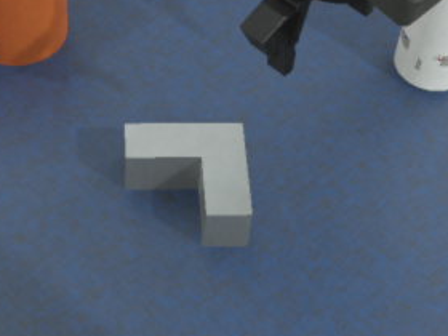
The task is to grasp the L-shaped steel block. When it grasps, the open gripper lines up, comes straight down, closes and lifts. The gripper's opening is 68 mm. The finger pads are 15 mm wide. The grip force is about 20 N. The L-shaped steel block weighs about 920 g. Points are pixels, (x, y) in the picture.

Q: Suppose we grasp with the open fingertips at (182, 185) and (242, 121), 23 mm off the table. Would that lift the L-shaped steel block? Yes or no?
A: Yes
